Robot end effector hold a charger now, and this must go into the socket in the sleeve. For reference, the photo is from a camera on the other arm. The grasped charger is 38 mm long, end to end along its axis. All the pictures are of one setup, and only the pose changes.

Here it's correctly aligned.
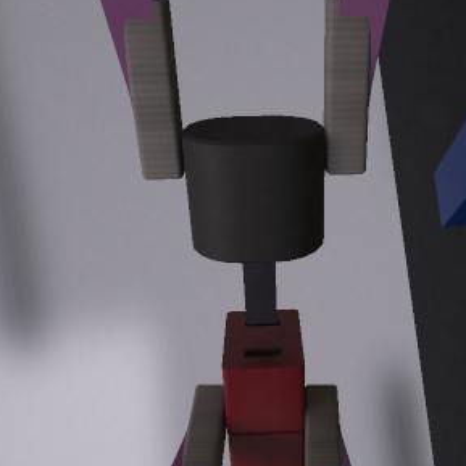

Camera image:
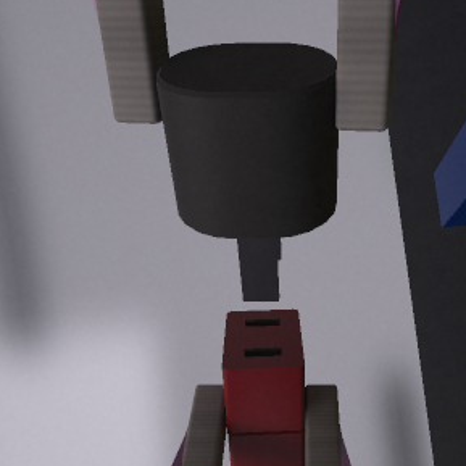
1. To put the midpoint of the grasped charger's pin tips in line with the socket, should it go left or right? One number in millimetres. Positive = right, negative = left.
-1
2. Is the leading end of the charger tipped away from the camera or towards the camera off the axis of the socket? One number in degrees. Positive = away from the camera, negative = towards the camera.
11
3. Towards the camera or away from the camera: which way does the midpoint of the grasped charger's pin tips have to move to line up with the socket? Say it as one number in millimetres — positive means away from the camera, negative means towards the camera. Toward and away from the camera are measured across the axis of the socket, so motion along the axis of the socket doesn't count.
13
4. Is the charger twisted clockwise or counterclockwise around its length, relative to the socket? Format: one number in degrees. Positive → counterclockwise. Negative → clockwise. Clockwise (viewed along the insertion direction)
-4
